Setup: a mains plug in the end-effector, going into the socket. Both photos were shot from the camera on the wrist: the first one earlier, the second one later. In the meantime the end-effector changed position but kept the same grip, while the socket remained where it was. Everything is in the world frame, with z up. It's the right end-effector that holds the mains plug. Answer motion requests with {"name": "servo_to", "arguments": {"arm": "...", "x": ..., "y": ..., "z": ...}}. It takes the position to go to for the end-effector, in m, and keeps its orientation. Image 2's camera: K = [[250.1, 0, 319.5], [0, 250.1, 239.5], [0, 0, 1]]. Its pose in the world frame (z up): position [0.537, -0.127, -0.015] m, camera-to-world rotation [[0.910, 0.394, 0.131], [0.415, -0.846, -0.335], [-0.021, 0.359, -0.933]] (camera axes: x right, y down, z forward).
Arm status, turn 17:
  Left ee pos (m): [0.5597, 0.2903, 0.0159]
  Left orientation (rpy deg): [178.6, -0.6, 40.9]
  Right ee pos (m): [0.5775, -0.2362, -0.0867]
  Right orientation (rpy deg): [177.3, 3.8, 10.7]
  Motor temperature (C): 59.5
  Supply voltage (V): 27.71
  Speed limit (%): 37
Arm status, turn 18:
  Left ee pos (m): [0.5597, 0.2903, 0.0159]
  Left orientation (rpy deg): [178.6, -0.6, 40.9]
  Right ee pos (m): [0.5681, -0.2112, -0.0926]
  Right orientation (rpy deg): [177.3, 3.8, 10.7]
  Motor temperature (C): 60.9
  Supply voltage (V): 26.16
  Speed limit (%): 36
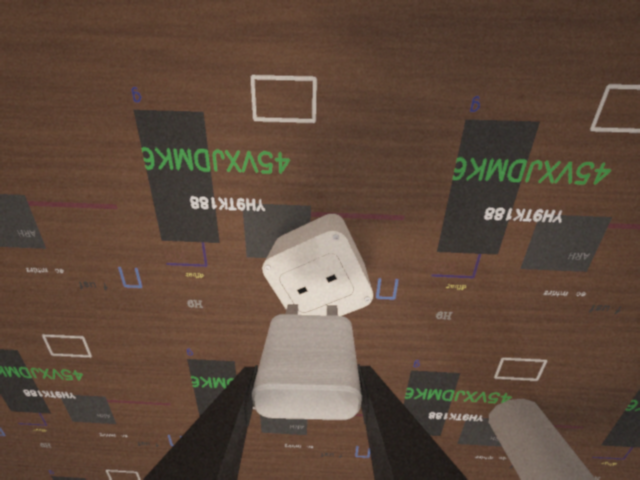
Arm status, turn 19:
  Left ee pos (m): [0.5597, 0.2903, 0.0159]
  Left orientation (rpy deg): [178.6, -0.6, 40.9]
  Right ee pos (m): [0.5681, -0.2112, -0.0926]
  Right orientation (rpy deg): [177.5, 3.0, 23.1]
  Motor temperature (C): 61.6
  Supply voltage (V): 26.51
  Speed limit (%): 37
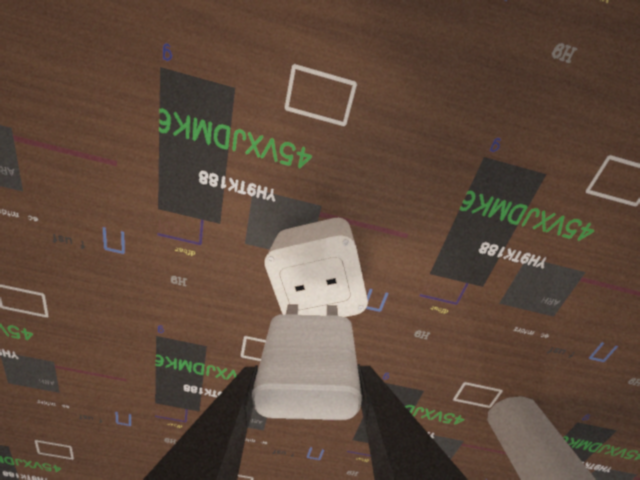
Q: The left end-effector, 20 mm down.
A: {"name": "servo_to", "arguments": {"arm": "left", "x": 0.5597, "y": 0.2903, "z": -0.0041}}
